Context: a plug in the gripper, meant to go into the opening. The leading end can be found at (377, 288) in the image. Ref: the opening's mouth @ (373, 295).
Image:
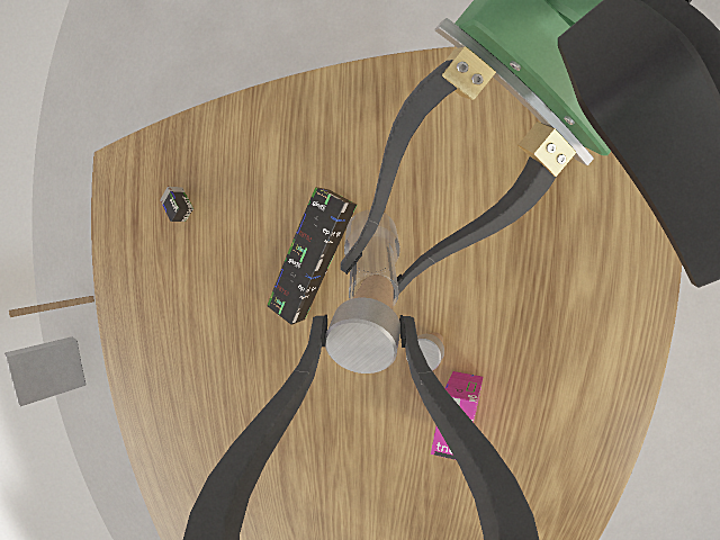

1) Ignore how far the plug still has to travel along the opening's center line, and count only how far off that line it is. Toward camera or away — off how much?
6.1 mm toward the camera.
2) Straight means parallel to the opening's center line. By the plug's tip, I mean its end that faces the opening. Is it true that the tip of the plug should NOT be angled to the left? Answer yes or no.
no
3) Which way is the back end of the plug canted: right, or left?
It's canted left.
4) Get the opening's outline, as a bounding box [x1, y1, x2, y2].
[352, 277, 395, 312]
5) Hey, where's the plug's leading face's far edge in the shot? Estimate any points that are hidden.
(377, 302)
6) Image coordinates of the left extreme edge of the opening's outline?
(352, 296)
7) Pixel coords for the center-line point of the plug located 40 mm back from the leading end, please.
(360, 345)
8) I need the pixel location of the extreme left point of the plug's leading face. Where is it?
(361, 288)
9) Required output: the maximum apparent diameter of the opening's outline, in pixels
43 px
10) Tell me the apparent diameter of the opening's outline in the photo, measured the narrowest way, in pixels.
35 px
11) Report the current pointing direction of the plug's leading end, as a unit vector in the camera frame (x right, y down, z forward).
[0.20, -0.50, 0.84]
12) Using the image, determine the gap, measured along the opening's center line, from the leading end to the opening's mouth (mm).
3.7 mm
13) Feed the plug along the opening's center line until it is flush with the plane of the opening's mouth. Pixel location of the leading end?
(377, 284)
